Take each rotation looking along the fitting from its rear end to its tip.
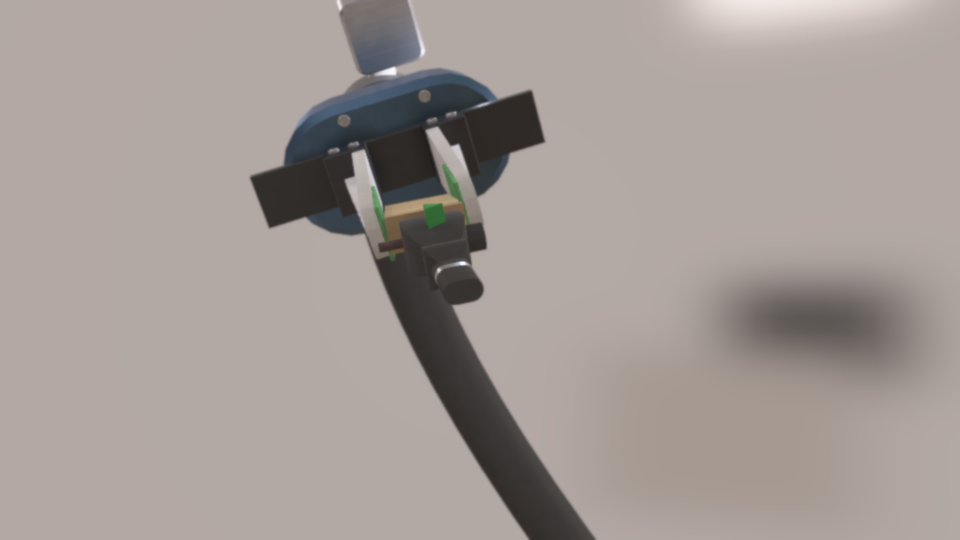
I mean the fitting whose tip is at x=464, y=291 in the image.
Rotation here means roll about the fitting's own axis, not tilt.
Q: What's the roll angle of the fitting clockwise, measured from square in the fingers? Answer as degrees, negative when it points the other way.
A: -7
